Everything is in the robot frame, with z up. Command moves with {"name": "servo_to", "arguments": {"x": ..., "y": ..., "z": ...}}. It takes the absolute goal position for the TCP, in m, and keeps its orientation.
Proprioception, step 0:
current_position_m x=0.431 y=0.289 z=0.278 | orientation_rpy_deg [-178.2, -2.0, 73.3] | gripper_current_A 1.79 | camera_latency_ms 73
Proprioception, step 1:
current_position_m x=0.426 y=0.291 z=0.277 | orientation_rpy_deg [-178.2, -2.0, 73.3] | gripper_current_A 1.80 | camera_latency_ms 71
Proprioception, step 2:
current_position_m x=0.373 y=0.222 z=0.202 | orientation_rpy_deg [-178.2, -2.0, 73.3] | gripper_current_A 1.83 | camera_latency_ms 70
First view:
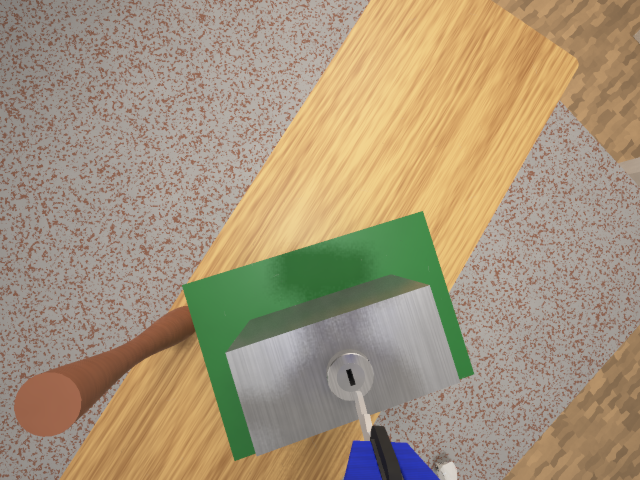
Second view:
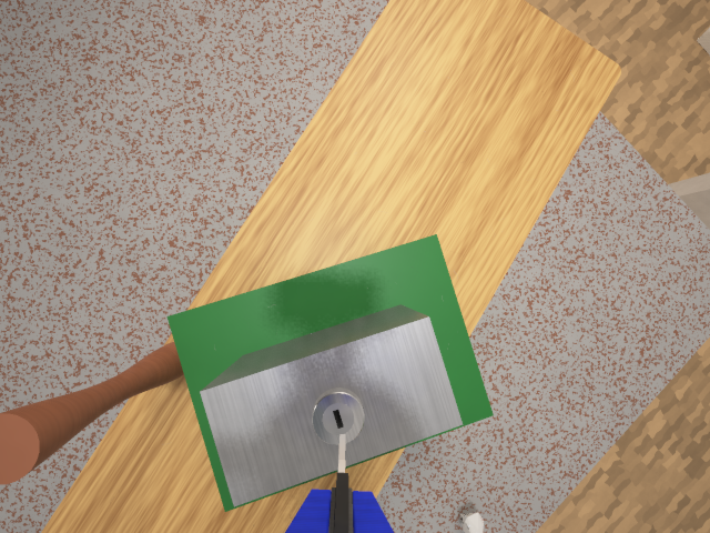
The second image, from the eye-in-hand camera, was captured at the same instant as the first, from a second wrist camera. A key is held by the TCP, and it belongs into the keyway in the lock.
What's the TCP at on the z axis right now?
0.202
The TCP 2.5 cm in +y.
{"name": "servo_to", "arguments": {"x": 0.373, "y": 0.247, "z": 0.202}}
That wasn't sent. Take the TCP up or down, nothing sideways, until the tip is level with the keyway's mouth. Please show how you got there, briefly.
Now at x=0.373 y=0.222 z=0.202
Move by x=0.000 y=0.000 z=-0.007
x: 0.373 + 0.000 = 0.373
y: 0.222 + 0.000 = 0.222
z: 0.202 - 0.007 = 0.195
Answer: {"name": "servo_to", "arguments": {"x": 0.373, "y": 0.222, "z": 0.195}}
